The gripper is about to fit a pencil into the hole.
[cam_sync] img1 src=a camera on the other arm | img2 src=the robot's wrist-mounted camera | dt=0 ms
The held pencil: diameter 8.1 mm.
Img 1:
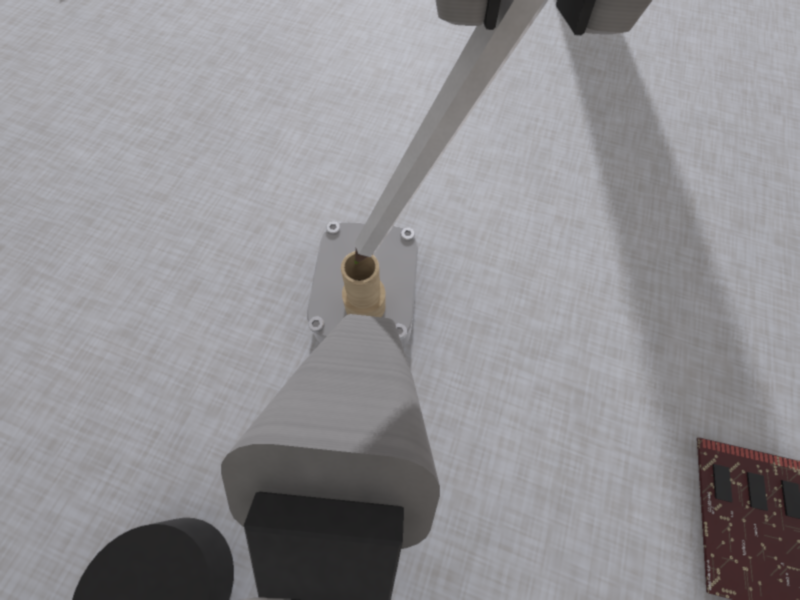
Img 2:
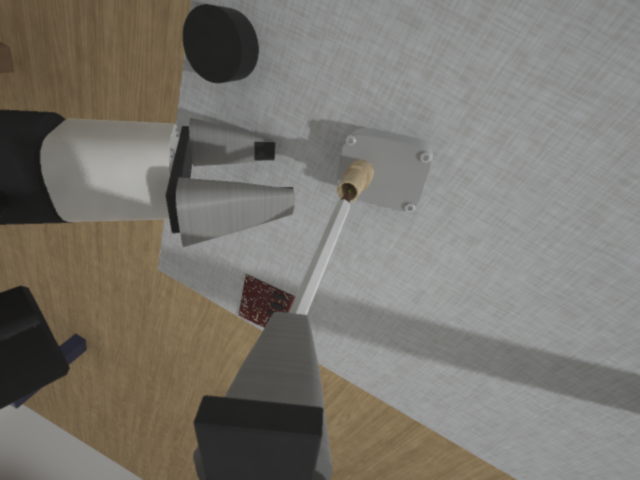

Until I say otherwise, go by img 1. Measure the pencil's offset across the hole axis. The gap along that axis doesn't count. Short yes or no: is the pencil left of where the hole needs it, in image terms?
Yes
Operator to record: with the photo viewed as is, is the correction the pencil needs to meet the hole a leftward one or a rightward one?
Rightward
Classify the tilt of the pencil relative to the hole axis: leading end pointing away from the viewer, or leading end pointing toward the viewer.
away
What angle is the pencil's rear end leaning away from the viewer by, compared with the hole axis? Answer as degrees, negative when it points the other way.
-4
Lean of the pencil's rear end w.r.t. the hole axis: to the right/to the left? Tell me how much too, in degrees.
right, 20°
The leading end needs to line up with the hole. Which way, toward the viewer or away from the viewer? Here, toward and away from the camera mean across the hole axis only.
toward
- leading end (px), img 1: (355, 262)
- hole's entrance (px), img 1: (359, 266)
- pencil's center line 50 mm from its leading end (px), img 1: (409, 176)
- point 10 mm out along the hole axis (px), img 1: (357, 252)
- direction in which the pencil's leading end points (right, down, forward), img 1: [-0.37, 0.36, 0.86]
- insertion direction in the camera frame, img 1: [-0.02, 0.40, 0.92]
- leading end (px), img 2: (350, 189)
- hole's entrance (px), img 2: (347, 191)
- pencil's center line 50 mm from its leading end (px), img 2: (322, 255)
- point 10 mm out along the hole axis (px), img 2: (343, 198)
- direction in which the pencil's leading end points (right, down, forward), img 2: [0.33, -0.75, 0.58]
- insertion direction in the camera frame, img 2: [0.32, -0.49, 0.81]
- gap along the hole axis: 0.3 mm
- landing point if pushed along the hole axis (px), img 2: (350, 189)
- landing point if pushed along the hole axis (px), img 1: (355, 263)
